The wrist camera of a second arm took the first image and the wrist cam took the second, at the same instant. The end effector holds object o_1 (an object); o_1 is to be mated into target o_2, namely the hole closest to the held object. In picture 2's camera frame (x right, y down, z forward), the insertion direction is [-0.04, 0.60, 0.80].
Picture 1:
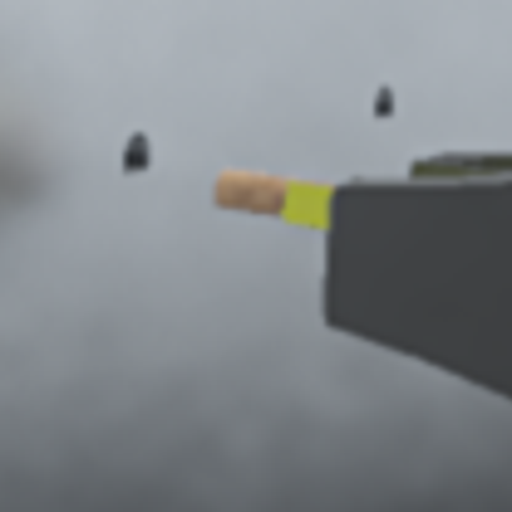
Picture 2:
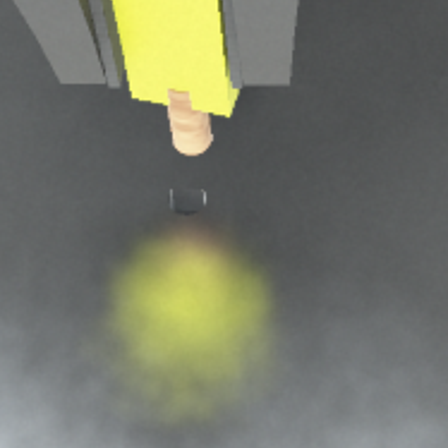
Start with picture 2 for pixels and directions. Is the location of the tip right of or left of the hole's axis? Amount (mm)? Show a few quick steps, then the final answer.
Tip at (192, 140), hole at (186, 198)
Gap along the axis ≈ 9.6 mm
Pushed straight in, it lands at (195, 186)
Its miss has a component of 9.1 px right
Scale that way ≈ 8.27 px/mm
Offset = 9.1 / 8.27 = 1.1 mm
=> right, 1.1 mm
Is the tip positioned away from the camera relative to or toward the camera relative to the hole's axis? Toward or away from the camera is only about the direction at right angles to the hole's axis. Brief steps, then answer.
Picture 2: tip at (192, 140), hole at (186, 198)
Picture 1: tip at (224, 194), hole at (136, 157)
Let g be the gap along the axis, d the offset away from picture 2's camera, and s the offset to the right in picture 2
s ≈ 1.1 mm
In picture 2 it looks 6.7 mm out along the axis: 0.55 g + 0.83 d - 0.01 s = 6.7
In picture 1 it looks 7.9 mm out along the axis: 0.85 g + 0.16 d - 0.5 s = 7.9
Solving: g = 9.6 mm, d = 1.7 mm
=> away
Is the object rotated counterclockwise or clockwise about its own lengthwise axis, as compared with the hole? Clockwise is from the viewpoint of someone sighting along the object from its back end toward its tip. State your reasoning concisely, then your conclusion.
Across its tip, its midline runs from (174, 136) to (211, 143)
Matched to the hole, that would run from (173, 139) to (211, 140)
So it's rolled about 13° clockwise
=> clockwise
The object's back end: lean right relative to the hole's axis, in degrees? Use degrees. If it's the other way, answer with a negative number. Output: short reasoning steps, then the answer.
Tip at (192, 140)
20 mm back along its center line: (174, 23)
If it were straight, that would be at (187, 23)
The difference has a component of 12.2 px left
At about 9.9 px/mm, that's 12.2 / 9.9 = 1.2 mm
Its back end leans asin(1.2 / 20) = 3° that way, so its tip points right
=> -3
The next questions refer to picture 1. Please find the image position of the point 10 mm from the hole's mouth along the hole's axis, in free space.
(234, 172)
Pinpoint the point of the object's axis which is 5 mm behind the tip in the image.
(276, 201)
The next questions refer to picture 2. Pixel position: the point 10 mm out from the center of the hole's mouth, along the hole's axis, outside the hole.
(183, 150)
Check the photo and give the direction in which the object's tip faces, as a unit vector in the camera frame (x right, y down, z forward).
[0.02, 0.60, 0.80]
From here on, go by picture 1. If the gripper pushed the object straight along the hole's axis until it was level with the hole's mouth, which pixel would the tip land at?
(130, 179)
